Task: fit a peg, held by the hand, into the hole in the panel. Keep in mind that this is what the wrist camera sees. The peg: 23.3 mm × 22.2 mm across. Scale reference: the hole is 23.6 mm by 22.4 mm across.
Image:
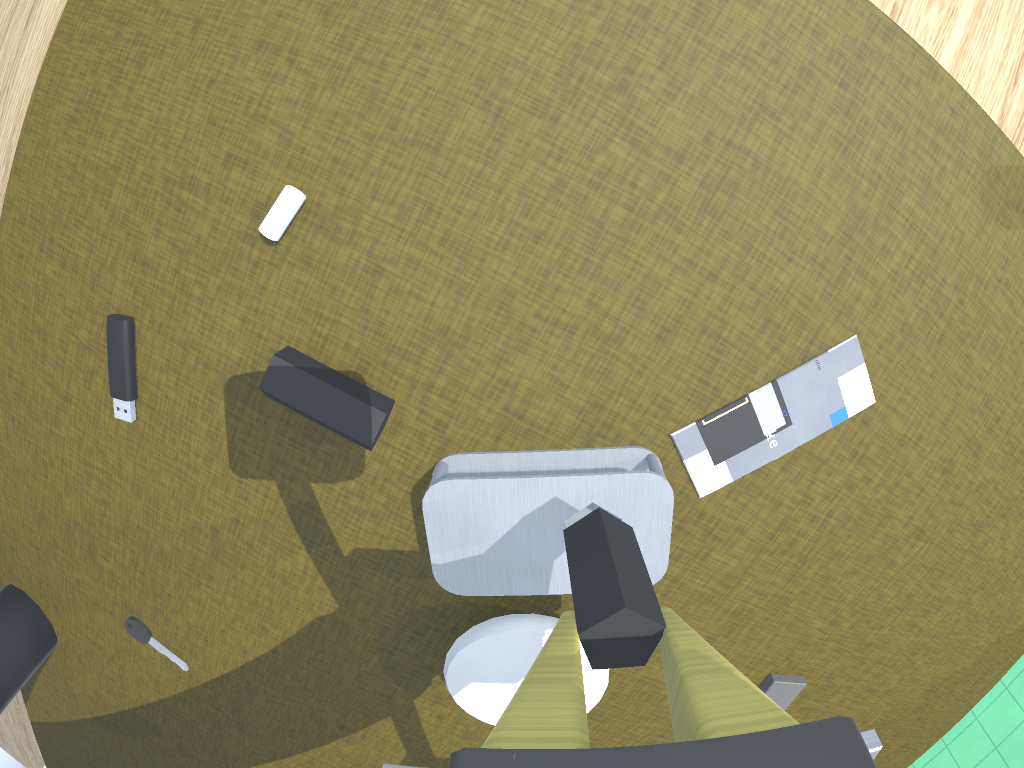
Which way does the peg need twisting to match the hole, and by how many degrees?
Counterclockwise, 2.0°
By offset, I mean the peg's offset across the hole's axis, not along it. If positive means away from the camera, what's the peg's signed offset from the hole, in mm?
-17 mm
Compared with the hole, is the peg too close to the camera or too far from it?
Too close
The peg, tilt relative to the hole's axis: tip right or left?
Left
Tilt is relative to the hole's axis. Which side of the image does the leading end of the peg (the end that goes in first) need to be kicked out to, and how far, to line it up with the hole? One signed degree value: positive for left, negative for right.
-2.4°
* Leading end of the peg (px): [597, 538]
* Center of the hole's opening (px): [592, 528]
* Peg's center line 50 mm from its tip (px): [621, 639]
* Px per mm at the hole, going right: 2.5
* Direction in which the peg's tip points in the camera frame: [-0.02, -0.29, 0.96]
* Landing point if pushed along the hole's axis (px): [590, 492]
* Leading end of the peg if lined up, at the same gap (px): [599, 577]
